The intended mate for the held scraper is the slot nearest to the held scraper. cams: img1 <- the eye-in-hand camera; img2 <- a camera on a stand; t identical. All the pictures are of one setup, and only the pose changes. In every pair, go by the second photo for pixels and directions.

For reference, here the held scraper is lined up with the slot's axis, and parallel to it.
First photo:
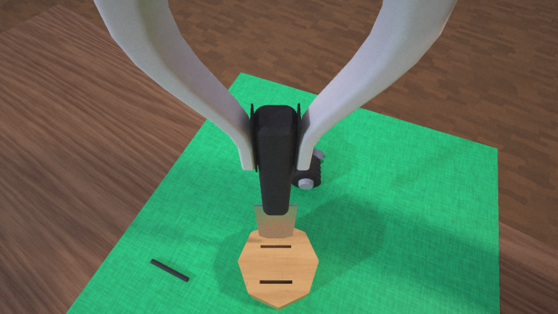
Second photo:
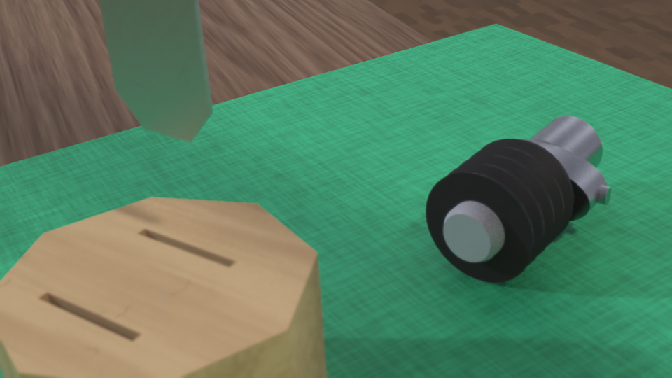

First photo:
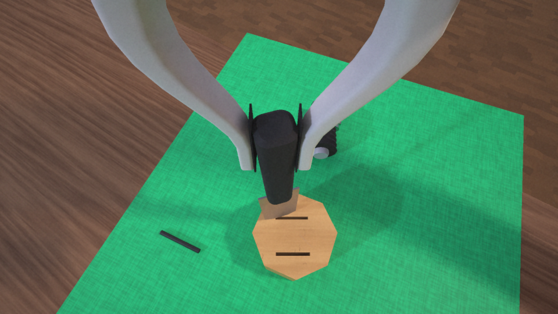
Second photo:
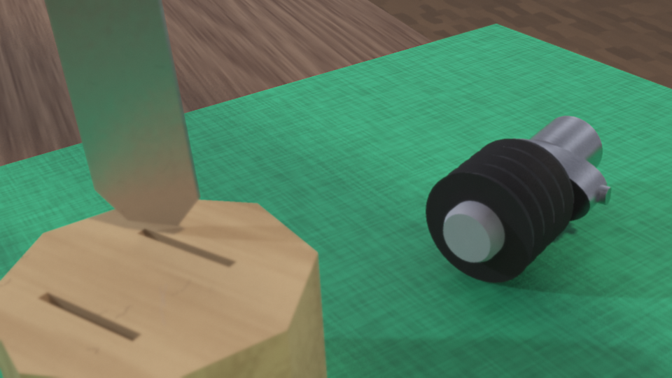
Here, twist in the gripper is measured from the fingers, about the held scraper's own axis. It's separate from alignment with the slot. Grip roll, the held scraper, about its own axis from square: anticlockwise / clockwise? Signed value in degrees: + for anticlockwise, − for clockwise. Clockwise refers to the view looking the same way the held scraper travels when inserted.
+16
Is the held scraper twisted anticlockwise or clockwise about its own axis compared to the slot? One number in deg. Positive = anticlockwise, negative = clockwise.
+16
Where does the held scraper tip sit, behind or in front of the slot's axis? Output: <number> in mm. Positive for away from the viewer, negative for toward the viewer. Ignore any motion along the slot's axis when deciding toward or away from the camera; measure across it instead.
+8.0
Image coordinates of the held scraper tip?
(153, 222)
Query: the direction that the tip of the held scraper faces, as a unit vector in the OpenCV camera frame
[0.09, 0.86, 0.50]

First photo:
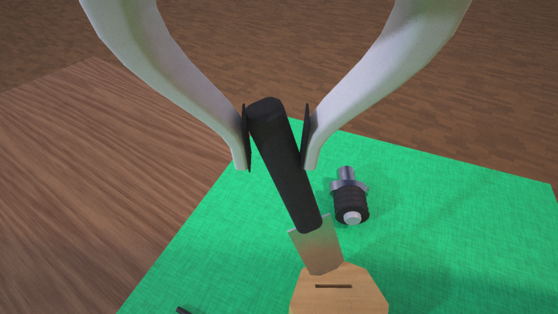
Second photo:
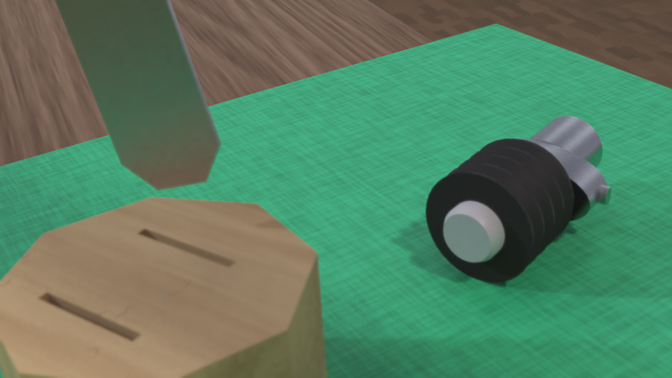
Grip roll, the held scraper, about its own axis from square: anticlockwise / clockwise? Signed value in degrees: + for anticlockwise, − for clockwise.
+16
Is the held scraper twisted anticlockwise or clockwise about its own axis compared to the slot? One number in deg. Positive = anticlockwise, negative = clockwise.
+16
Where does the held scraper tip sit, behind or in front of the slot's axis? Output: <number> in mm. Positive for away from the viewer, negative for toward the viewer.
+7.5
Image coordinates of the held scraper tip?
(182, 185)
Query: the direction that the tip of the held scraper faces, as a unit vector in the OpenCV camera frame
[0.29, 0.90, 0.32]

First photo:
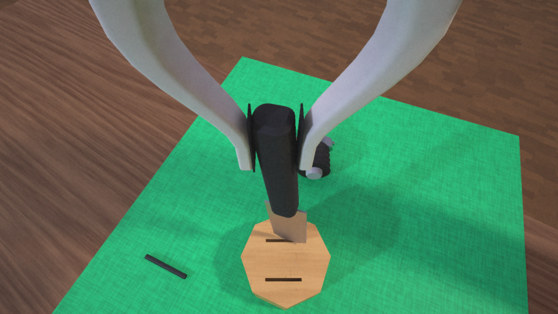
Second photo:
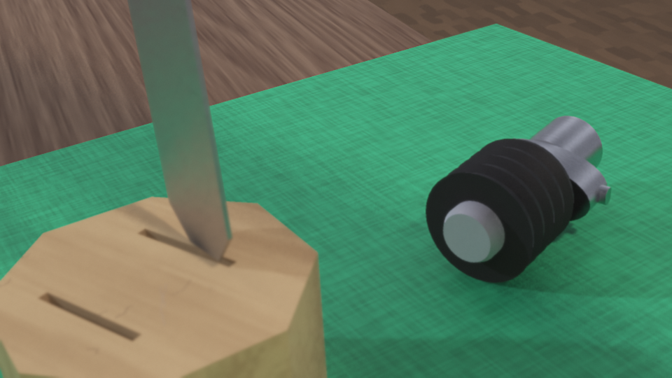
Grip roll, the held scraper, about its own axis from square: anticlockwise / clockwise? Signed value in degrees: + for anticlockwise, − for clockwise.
-19
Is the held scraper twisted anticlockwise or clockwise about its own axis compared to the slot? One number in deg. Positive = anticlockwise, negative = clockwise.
-19
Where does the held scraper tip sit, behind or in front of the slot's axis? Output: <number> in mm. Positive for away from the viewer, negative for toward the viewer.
-4.5
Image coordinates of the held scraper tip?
(205, 250)
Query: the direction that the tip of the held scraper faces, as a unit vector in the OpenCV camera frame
[0.11, 0.90, 0.42]
